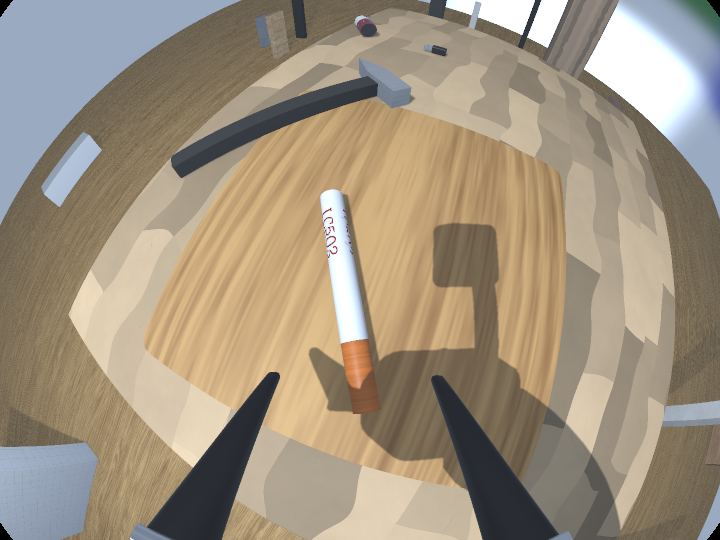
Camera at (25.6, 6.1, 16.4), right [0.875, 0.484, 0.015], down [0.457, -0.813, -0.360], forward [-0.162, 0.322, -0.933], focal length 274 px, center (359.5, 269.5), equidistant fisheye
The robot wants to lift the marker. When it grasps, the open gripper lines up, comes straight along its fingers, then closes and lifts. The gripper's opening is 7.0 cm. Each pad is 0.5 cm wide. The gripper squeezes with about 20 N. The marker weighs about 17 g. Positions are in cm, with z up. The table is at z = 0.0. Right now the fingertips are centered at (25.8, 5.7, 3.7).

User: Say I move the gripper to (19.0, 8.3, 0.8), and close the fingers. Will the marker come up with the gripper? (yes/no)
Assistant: no

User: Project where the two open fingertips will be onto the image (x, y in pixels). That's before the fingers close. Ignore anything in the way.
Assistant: (228, 281) and (335, 285)

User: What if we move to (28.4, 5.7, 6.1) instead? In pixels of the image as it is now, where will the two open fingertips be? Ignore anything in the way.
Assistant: (320, 412) and (498, 403)

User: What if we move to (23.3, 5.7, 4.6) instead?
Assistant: (231, 345) and (385, 353)

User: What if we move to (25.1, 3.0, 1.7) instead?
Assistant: (255, 408) and (385, 416)

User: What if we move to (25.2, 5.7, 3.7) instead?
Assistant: (269, 370) and (419, 374)
